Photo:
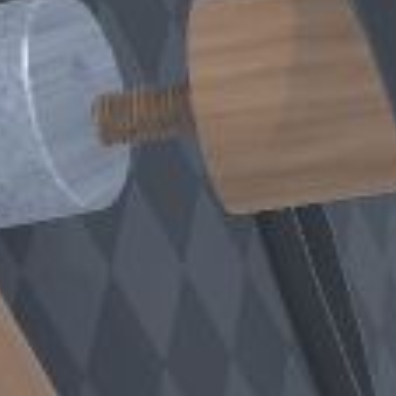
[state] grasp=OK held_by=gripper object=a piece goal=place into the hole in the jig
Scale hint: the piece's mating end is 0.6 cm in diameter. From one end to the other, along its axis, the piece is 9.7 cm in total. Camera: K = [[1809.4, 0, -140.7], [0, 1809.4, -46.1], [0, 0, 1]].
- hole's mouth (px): (83, 87)
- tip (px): (101, 120)
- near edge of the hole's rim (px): (71, 90)
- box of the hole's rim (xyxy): [69, 58, 97, 117]
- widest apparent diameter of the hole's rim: 61 px
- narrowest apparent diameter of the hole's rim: 24 px
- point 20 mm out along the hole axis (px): (257, 49)
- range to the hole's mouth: 20.0 cm
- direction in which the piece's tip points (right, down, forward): [-0.91, 0.17, 0.39]
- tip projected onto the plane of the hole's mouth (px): (82, 124)
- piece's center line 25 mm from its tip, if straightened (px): (326, 73)
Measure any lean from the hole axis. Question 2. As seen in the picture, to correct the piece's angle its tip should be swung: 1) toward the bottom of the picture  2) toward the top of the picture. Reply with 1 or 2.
1
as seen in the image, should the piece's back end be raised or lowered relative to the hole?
it should be raised.
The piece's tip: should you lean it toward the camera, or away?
away
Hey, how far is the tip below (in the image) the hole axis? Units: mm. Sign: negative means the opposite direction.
3.8
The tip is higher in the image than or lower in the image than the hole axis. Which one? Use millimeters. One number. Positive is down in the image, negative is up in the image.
3.8
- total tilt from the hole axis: 8 deg
